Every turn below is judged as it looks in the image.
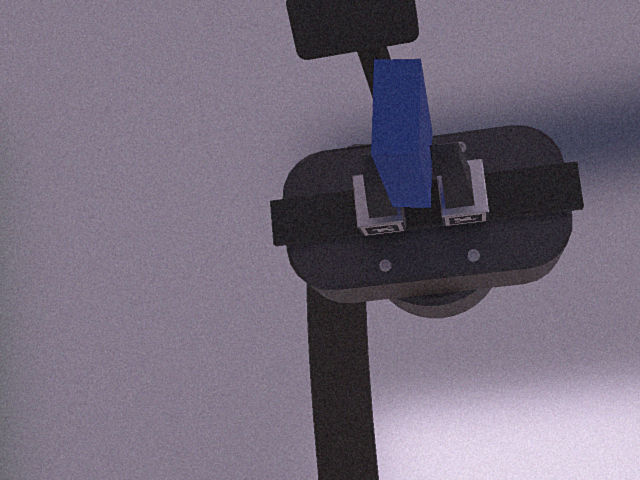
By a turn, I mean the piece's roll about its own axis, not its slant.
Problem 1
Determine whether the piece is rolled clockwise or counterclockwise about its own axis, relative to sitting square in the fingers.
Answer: clockwise
